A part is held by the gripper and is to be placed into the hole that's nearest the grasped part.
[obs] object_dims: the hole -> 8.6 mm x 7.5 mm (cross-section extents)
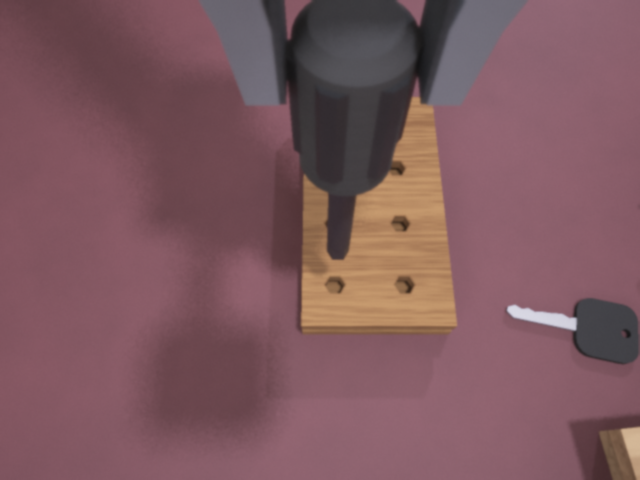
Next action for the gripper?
It's lined up and straight, so guide it straight in.
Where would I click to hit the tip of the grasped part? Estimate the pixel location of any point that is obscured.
(337, 251)
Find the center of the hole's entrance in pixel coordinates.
(334, 284)
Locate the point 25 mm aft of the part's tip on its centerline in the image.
(340, 221)
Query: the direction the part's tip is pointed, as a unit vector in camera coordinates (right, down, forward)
[0.00, 0.40, 0.92]
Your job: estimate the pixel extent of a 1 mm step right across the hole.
2.4
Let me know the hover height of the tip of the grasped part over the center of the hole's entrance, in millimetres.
36
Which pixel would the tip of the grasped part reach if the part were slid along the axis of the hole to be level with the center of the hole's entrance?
(334, 283)
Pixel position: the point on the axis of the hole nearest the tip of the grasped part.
(337, 252)
